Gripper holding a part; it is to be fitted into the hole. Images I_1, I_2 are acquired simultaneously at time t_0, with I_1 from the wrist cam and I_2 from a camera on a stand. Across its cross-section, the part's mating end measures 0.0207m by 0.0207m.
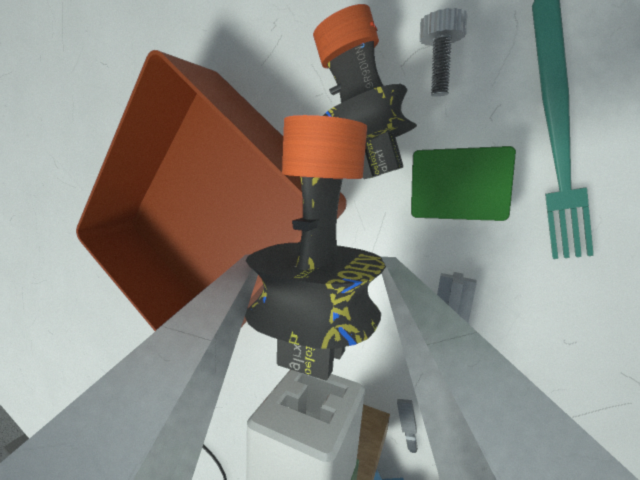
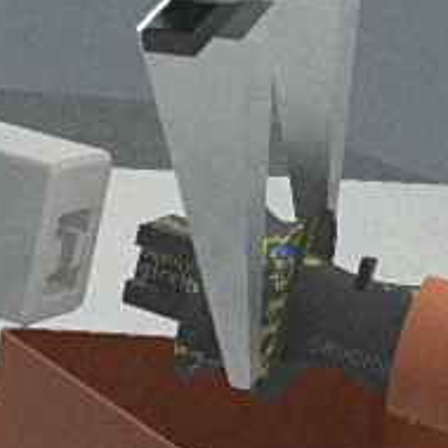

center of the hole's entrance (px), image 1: (314, 394)
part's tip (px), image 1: (312, 359)
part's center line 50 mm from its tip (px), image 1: (319, 235)
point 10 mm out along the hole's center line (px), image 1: (315, 373)
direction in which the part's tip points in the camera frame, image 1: [-0.06, 0.98, 0.21]
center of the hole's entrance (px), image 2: (69, 254)
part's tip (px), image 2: (144, 256)
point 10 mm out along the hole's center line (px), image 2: (105, 264)
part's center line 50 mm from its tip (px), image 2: (329, 317)
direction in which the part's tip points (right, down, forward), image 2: [-0.91, -0.28, 0.32]
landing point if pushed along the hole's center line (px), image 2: (73, 236)
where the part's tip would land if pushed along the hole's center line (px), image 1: (309, 401)
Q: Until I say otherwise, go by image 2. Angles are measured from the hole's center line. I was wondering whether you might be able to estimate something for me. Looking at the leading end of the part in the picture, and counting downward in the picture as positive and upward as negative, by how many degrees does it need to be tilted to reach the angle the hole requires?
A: +2°
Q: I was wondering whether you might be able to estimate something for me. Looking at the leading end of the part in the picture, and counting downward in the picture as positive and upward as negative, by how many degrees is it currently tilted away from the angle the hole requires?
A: -2°
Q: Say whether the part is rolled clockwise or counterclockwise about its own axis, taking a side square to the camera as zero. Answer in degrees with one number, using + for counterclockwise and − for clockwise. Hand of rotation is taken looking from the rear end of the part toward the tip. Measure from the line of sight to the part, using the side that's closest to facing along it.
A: 14
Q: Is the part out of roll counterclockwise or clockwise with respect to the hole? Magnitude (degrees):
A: counterclockwise, 1°
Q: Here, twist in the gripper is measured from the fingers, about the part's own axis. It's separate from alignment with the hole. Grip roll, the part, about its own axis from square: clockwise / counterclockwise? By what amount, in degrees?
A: clockwise, 22°
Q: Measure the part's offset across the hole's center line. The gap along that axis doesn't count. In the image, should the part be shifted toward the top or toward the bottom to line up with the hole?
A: Toward the bottom
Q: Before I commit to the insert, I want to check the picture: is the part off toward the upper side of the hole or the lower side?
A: It's off toward the upper side in the picture.
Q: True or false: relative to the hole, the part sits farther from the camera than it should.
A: False
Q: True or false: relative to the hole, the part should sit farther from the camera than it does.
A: True
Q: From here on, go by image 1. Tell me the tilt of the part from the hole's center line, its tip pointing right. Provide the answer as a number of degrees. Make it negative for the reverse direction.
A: 0
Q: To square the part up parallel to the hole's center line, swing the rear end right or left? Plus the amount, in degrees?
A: 0°
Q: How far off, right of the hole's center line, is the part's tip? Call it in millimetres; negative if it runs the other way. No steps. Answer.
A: -2
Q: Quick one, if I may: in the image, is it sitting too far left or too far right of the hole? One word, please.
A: left
